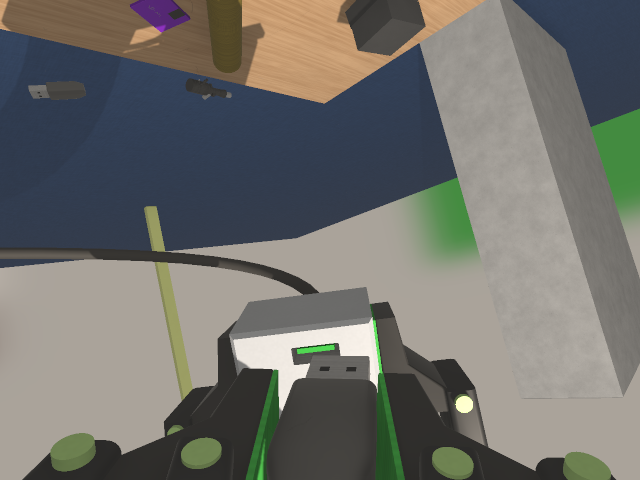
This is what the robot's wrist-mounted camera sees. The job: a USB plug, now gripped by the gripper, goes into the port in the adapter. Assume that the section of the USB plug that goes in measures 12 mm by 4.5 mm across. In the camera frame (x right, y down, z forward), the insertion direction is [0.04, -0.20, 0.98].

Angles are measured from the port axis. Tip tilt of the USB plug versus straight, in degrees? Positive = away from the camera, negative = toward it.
-2°
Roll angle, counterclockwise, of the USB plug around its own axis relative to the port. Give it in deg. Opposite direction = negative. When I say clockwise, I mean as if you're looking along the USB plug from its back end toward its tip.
-5
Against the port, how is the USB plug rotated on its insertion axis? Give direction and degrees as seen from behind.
Clockwise 5°
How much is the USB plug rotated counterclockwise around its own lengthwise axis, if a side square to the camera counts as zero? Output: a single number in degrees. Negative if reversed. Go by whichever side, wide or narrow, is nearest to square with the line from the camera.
13
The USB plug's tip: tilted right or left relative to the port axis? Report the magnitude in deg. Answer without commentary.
right, 6°
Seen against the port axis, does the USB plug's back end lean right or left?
left
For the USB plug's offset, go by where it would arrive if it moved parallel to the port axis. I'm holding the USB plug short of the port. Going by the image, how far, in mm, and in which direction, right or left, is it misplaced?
6.0 mm, right
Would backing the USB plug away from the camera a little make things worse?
No
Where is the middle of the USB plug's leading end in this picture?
x=341, y=364
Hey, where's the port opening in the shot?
x=316, y=354
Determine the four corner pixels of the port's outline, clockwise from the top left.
x=290, y=348, x=338, y=342, x=341, y=359, x=293, y=365
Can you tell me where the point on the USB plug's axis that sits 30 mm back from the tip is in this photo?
x=320, y=468
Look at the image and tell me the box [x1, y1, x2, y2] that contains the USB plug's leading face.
[312, 354, 370, 375]
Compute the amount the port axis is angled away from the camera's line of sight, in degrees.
26°
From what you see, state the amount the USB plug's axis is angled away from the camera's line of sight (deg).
30°
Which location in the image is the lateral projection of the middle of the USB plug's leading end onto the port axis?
x=311, y=391
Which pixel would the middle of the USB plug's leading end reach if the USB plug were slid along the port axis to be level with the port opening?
x=341, y=330
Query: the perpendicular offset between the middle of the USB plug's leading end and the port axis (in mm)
9.0 mm
